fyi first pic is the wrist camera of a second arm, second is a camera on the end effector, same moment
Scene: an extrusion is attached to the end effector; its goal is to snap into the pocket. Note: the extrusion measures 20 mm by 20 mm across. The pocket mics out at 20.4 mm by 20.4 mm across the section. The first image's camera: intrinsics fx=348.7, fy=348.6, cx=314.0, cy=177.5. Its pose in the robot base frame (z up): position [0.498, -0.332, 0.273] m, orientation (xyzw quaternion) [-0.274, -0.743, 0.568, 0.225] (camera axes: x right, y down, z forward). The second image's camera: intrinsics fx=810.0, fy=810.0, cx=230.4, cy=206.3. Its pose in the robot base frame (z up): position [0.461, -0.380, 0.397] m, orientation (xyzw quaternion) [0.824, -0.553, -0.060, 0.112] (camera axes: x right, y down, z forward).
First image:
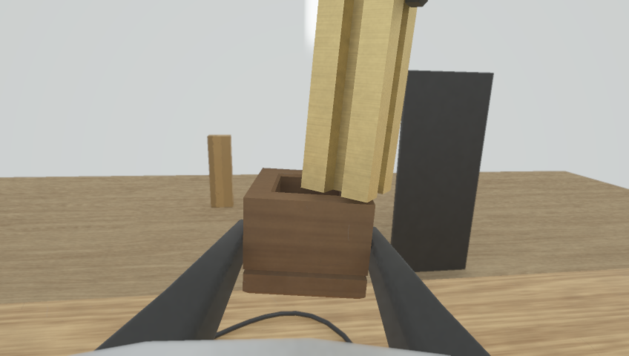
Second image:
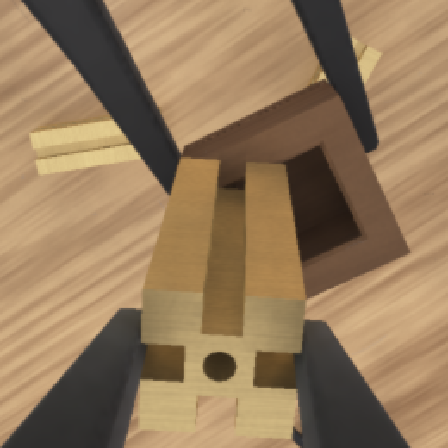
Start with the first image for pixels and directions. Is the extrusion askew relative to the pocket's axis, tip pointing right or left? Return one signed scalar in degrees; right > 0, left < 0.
-2.0

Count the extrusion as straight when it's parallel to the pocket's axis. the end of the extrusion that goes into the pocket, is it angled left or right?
left

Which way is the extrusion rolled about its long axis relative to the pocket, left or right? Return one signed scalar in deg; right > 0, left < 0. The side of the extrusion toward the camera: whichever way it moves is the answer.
-29.7

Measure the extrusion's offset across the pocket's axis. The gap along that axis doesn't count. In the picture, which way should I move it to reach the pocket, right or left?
left

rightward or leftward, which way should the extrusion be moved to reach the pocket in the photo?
leftward

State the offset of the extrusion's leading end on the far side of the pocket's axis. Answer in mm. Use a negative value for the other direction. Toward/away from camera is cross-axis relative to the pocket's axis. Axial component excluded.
-5.8

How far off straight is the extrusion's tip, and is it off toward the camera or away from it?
3.1°, toward the camera

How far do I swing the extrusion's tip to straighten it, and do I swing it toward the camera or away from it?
3.1°, away from the camera

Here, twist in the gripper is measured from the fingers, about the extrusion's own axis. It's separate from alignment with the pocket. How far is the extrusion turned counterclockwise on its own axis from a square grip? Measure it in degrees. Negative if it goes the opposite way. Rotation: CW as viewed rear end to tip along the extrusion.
0.0
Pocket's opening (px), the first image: (310, 183)
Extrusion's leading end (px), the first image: (347, 188)
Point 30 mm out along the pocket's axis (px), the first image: (316, 84)
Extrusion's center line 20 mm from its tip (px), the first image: (355, 120)
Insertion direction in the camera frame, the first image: [-0.06, 0.97, 0.25]
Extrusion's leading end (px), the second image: (229, 210)
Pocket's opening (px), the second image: (294, 214)
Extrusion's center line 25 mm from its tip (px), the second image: (226, 259)
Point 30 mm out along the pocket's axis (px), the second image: (306, 265)
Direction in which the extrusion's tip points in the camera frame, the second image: [0.02, -0.33, 0.95]
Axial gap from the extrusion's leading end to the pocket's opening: 0.8 mm
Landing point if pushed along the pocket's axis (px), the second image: (229, 208)
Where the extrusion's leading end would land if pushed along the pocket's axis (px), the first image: (347, 191)
